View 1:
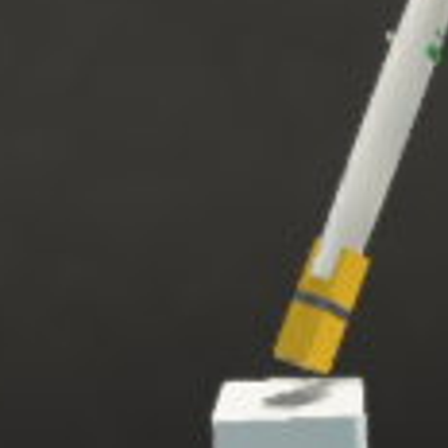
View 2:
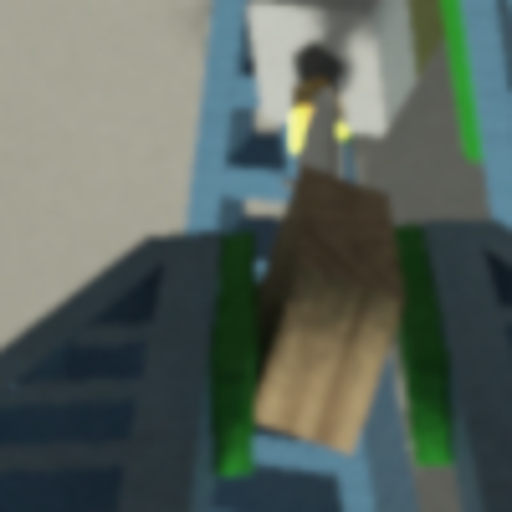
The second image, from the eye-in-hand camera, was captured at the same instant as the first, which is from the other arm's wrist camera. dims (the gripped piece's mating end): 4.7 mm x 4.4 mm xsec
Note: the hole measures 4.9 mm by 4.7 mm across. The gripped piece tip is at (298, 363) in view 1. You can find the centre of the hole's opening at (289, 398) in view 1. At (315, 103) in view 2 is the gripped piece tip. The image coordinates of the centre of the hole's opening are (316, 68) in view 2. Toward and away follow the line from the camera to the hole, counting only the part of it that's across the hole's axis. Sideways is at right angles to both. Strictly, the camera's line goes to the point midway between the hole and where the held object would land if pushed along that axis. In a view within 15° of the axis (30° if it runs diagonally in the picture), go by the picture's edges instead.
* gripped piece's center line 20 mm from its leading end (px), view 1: (384, 131)
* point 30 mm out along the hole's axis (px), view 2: (165, 285)
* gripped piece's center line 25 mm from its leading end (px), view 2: (319, 182)
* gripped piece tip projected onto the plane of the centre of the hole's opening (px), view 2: (328, 83)
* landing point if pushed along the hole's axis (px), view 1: (300, 401)
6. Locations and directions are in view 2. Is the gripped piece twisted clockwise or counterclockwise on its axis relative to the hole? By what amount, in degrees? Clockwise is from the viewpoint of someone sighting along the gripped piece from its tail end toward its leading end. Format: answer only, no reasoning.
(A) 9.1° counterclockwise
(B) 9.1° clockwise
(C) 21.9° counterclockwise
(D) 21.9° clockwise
D
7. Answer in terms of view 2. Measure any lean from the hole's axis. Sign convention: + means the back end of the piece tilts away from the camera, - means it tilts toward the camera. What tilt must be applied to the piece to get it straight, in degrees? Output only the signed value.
+30.3
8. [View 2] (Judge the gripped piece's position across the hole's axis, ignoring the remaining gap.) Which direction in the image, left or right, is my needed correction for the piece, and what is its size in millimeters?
Left, 1.6 mm
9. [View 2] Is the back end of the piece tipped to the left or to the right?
right
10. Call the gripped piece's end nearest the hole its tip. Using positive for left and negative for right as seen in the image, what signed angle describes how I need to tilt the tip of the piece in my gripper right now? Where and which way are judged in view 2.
-7.8°
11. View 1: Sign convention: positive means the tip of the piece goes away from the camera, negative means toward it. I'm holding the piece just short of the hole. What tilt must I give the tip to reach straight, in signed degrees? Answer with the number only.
19.5
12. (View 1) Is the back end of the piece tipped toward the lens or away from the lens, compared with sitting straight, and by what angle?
Away from the lens, 19.5°
